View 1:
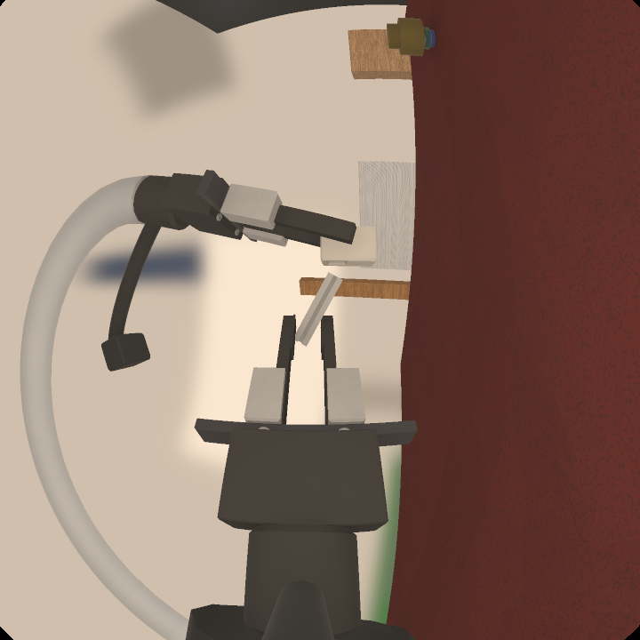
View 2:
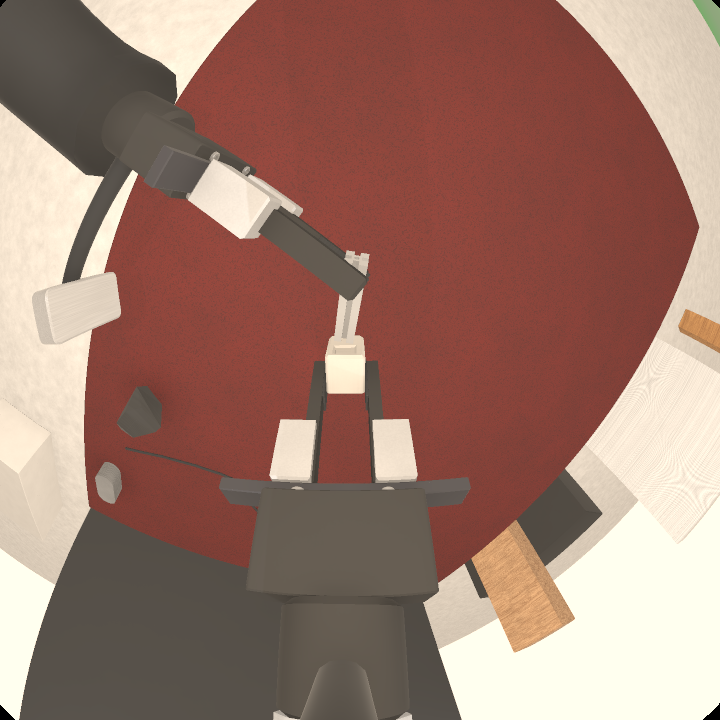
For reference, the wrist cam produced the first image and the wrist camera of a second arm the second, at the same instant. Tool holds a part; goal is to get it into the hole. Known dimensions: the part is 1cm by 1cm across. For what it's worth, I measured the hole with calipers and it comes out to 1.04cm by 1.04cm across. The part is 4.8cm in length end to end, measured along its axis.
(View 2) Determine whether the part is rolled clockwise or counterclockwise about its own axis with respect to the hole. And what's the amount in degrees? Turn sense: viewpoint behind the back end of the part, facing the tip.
Clockwise, 4°

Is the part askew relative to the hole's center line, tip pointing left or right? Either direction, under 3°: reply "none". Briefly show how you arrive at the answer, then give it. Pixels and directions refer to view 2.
Tip at (344, 335)
30 mm back along its center line: (351, 290)
If it were straight, that would be at (343, 278)
The difference has a component of 7.4 px right
At about 2.09 px/mm, that's 7.4 / 2.09 = 3.5 mm
Its back end leans asin(3.5 / 30) = 7° that way, so its tip points left
Final answer: Left

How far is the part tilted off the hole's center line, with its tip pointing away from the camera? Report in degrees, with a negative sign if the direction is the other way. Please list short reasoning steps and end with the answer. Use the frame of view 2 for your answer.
If it were straight, the part would be seen about 72° from end-on
It's seen about 44° from end-on
Its back end leans 72 - 44 = 28° towards the camera, so its tip points away from the camera
Final answer: +28

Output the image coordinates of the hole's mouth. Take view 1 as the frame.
(336, 263)

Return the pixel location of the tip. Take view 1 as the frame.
(335, 275)

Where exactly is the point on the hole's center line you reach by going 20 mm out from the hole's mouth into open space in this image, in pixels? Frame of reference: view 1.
(336, 294)

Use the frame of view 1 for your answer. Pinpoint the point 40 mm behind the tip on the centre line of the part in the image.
(305, 330)

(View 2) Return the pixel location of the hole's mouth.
(344, 349)

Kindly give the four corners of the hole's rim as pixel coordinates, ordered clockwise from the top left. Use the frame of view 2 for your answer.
(335, 345), (354, 345), (354, 352), (334, 352)

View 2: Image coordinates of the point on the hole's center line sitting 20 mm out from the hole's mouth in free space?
(343, 313)

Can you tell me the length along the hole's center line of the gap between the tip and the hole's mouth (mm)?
8.1 mm

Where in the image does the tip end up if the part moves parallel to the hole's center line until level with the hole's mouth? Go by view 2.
(344, 349)

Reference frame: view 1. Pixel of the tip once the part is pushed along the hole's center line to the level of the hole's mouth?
(335, 263)
